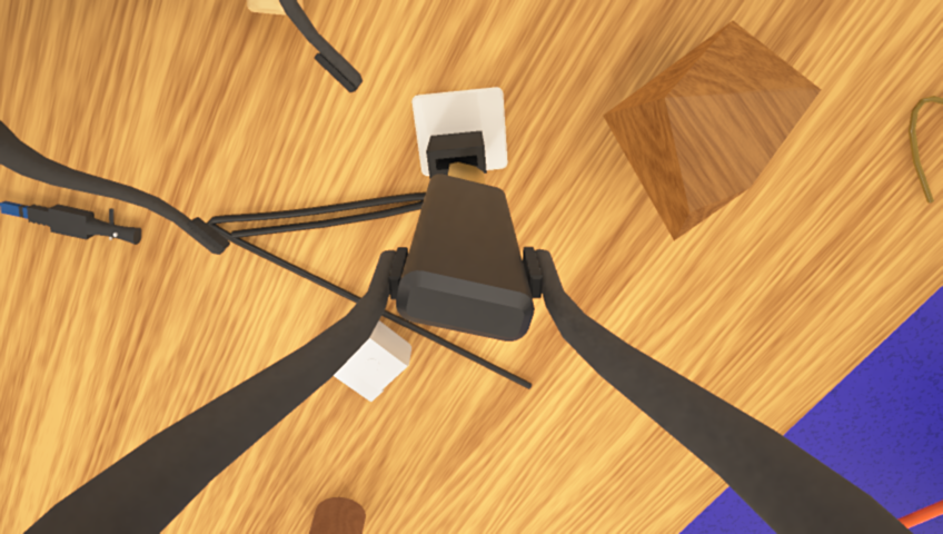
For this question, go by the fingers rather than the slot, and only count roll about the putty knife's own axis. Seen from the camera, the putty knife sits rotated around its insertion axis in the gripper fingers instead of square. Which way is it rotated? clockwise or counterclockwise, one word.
clockwise
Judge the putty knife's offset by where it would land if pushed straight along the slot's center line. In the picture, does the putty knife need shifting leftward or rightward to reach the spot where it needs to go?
It needs shifting leftward.
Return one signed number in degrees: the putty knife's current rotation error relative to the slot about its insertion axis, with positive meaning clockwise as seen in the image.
19
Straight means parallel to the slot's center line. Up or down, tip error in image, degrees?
Down 2°
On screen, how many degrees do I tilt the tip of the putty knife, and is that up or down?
2°, up
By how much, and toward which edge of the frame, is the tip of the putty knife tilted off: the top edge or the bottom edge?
2° toward the bottom edge
